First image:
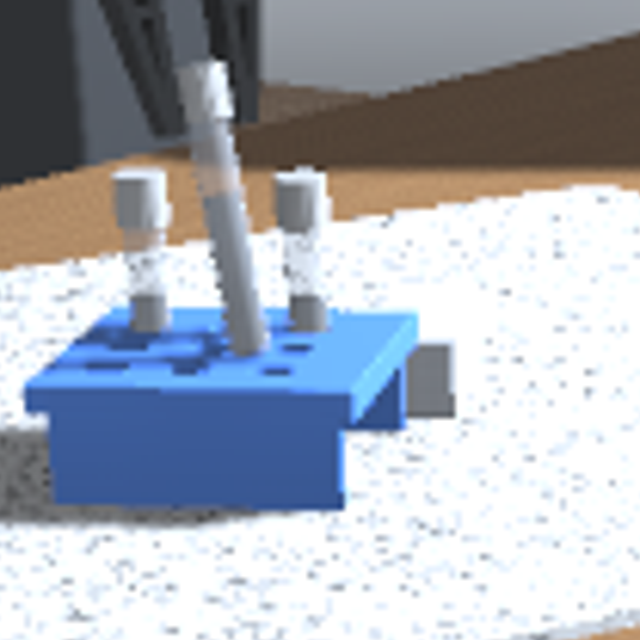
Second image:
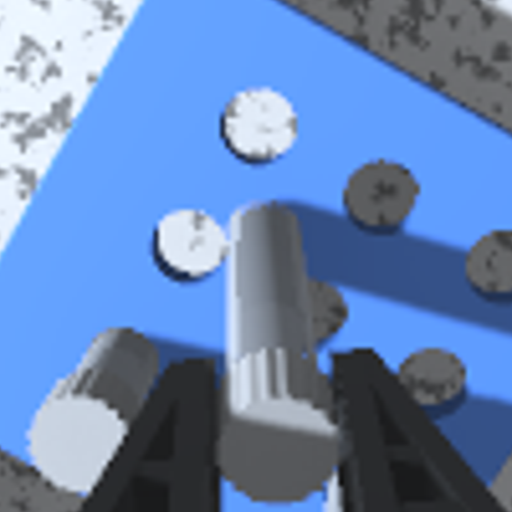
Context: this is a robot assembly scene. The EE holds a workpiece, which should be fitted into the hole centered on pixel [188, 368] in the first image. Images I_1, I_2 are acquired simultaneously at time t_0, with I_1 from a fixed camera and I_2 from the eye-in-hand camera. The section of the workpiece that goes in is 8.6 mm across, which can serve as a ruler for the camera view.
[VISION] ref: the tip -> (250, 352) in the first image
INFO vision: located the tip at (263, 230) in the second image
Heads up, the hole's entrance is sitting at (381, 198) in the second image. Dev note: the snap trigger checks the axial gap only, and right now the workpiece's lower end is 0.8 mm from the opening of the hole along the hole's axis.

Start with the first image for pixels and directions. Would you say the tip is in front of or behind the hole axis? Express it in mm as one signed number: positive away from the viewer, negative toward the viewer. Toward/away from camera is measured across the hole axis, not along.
7
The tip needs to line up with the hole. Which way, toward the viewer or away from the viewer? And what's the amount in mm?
toward, 7 mm
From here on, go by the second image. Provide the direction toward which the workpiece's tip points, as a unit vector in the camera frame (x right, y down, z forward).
[-0.08, -0.21, 0.97]
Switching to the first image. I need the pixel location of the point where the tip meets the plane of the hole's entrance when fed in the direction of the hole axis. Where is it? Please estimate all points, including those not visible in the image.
(251, 356)
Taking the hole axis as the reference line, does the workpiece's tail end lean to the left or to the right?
left
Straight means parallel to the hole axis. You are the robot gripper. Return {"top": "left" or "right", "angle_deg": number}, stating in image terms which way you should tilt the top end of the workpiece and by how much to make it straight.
{"top": "right", "angle_deg": 7}
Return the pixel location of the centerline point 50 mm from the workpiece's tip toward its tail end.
(202, 95)
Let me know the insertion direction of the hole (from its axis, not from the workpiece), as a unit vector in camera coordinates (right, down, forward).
[0.02, 0.89, 0.45]
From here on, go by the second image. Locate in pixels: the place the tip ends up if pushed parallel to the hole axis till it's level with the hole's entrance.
(264, 228)
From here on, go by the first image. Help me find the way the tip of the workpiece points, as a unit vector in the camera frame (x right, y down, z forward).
[0.15, 0.93, 0.34]
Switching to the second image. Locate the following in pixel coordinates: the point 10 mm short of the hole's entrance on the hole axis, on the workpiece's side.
(382, 213)
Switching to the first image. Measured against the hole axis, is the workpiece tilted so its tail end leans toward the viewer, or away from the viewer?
away
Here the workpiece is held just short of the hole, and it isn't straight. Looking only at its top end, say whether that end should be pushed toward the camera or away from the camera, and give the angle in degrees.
Toward the camera, 8°
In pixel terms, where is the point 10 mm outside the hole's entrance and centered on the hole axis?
(185, 318)
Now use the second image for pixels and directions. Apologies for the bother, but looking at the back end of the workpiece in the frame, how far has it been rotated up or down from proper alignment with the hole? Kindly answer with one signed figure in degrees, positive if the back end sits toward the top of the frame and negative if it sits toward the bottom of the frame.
-9°
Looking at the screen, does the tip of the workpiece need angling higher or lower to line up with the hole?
Lower
